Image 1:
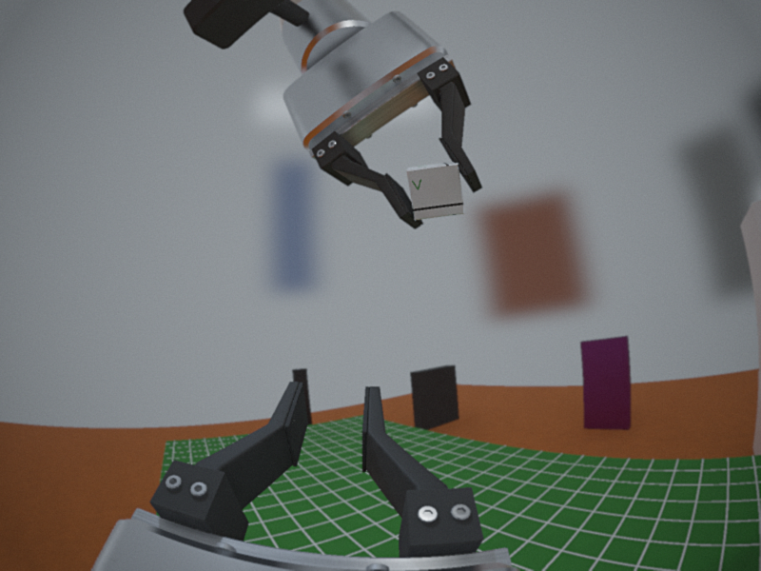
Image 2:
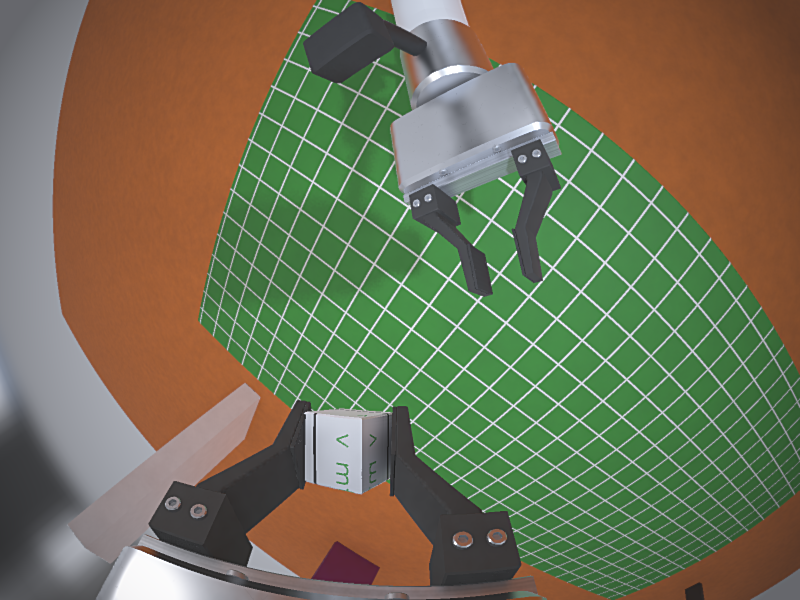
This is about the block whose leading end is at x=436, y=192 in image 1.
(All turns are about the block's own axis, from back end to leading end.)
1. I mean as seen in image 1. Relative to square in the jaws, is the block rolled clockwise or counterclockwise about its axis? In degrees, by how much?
clockwise, 25.0°
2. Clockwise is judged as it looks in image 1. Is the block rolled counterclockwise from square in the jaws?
no
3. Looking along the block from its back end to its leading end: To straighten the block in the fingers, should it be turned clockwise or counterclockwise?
clockwise
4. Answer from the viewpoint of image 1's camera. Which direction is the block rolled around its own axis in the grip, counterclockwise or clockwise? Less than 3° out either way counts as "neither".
clockwise
